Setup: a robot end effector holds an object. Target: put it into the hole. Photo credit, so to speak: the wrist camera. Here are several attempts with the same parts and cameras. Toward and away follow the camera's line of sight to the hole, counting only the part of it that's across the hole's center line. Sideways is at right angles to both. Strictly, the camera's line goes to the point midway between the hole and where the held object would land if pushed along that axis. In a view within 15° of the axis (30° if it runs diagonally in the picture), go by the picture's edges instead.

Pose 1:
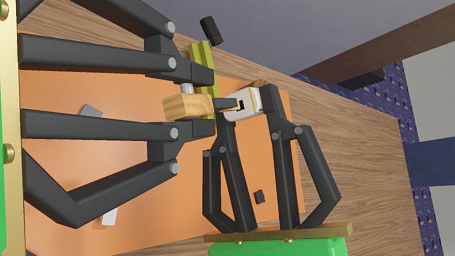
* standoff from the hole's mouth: 10 mm

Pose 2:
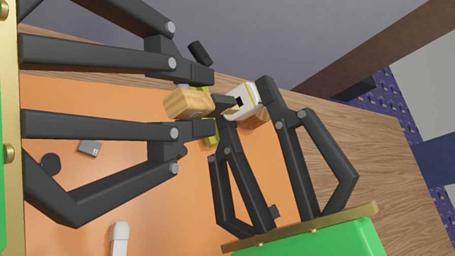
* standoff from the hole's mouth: 7 mm

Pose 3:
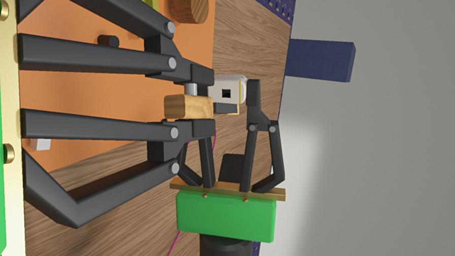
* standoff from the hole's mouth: 30 mm

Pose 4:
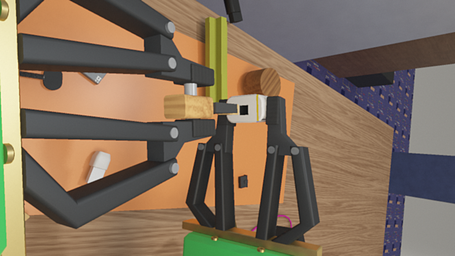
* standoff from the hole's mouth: 11 mm

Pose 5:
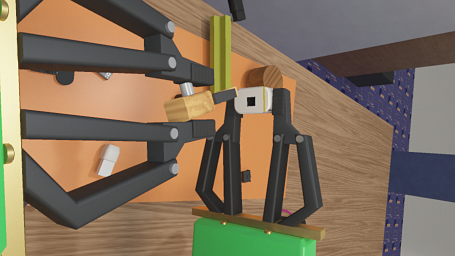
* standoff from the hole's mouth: 25 mm

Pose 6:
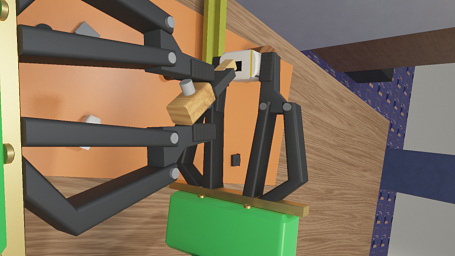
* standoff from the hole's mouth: 11 mm

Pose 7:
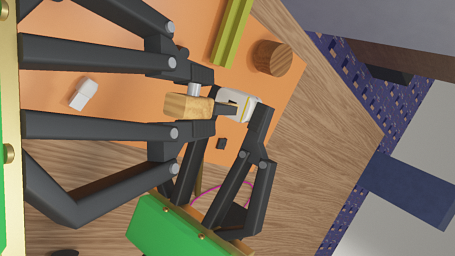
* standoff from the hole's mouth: 4 mm
